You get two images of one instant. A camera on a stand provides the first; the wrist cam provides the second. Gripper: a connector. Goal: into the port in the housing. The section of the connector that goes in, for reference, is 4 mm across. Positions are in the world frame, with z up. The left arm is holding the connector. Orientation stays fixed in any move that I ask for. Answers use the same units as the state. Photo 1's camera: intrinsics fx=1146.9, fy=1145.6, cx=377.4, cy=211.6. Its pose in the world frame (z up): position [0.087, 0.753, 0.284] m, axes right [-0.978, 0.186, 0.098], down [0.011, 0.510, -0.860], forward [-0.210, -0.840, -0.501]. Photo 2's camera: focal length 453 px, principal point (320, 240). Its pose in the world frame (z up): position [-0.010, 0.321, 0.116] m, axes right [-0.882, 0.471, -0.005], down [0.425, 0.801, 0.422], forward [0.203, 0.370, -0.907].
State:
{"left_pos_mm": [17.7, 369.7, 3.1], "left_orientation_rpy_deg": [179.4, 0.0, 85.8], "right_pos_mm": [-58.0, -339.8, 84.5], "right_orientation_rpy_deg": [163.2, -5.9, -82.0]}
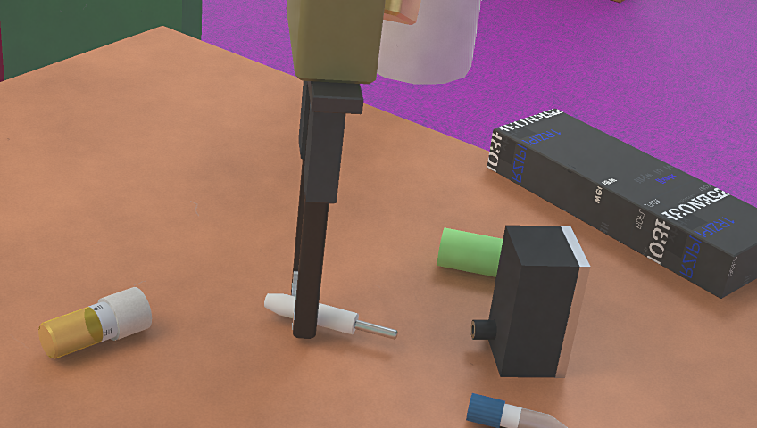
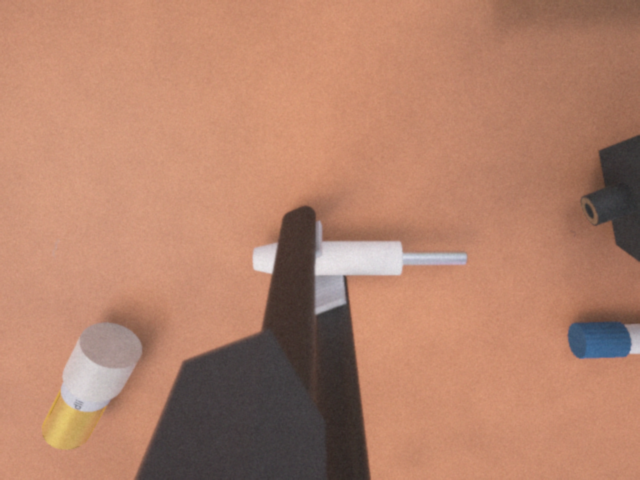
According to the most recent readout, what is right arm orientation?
[163.2, -5.9, -82.0]

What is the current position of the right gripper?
[-58.0, -339.8, 84.5]
